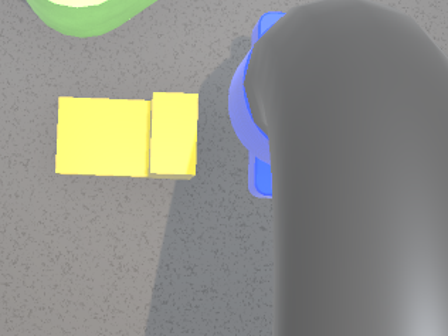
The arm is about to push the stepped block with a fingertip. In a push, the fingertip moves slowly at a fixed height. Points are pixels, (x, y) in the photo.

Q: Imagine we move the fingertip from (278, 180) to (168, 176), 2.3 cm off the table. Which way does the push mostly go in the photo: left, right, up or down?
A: left

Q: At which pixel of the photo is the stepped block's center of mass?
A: (146, 137)

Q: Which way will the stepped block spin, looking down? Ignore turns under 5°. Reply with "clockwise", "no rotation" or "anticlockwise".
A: clockwise
